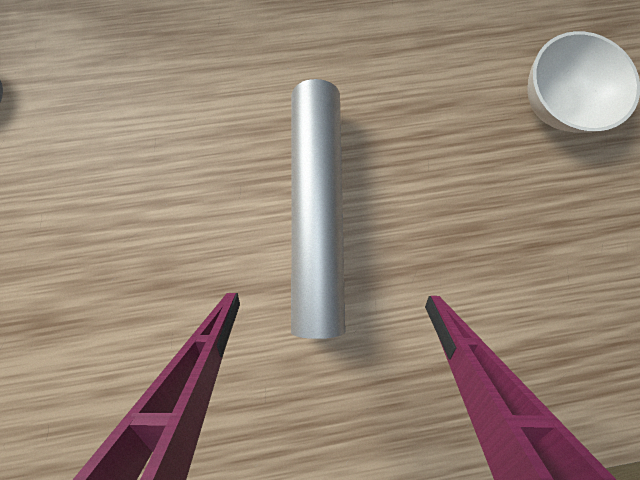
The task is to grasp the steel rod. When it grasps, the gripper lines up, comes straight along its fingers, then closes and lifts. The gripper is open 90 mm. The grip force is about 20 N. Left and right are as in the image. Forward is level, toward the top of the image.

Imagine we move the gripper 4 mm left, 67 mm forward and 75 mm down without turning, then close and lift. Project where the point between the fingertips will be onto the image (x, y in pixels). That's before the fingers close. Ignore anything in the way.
(321, 204)

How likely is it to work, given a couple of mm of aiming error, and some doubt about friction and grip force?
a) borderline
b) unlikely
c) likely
a

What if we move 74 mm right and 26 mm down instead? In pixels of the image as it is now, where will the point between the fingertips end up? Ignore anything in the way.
(455, 294)

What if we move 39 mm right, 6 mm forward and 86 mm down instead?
(372, 281)
